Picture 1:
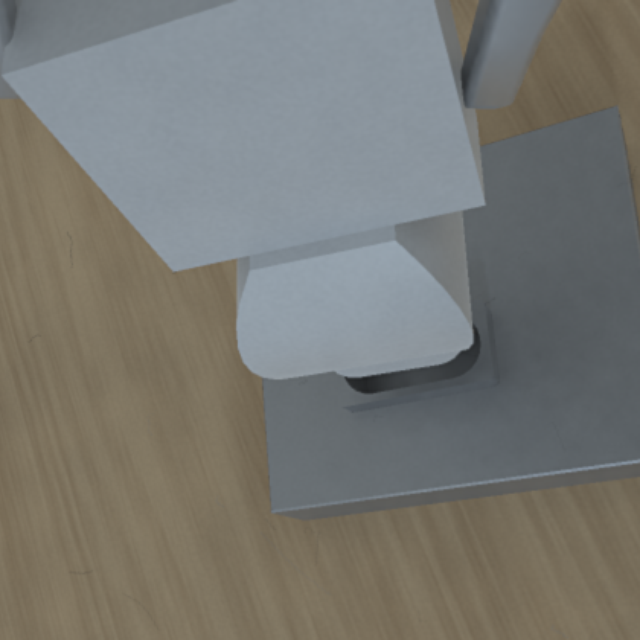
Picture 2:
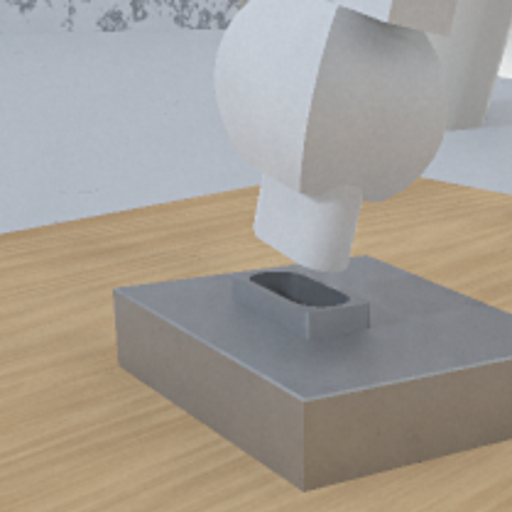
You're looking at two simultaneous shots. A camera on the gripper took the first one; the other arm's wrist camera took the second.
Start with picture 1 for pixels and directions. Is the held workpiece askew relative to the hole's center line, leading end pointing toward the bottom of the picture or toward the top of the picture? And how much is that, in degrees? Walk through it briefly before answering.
Leading end at (396, 344)
50 mm back along its center line: (307, 176)
If it were straight, that would be at (272, 243)
The difference has a component of 62.8 px toward the top of the picture
At about 7.28 px/mm, that's 62.8 / 7.28 = 8.6 mm
Its back end leans asin(8.6 / 50) = 10° that way, so its leading end points toward the bottom of the picture
Final answer: 10° down
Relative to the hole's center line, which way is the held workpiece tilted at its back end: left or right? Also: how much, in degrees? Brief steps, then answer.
Leading end at (396, 344)
50 mm back along its center line: (307, 176)
If it were straight, that would be at (272, 243)
The difference has a component of 33.6 px right
At about 7.2 px/mm, that's 33.6 / 7.2 = 4.7 mm
Its back end leans asin(4.7 / 50) = 5° that way, so its leading end points left
Final answer: 5° right
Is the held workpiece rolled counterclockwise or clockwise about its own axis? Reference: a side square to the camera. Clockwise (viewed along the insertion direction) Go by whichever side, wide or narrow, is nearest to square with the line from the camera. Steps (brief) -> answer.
Across its leading end, its midline runs from (332, 355) to (464, 333)
Square to the camera, that would run from (337, 376) to (457, 312)
So it's rolled about 21° clockwise
Final answer: Clockwise
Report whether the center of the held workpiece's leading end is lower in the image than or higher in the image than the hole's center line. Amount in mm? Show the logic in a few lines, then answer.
Leading end at (396, 344), hole at (409, 354)
Gap along the axis ≈ 7.3 mm
Pushed straight in, it lands at (409, 355)
Its miss has a component of 0.5 px toward the bottom of the picture
Scale that way ≈ 5.25 px/mm
Offset = 0.5 / 5.25 = 0.1 mm
Final answer: 0.1 mm lower
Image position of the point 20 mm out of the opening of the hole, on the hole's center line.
(371, 324)
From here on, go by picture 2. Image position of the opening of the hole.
(299, 288)
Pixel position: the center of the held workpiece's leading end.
(298, 251)
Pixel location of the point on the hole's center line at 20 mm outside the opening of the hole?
(299, 184)
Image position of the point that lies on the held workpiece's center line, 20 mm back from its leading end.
(319, 147)
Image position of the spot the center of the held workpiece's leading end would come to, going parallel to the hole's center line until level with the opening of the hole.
(298, 288)
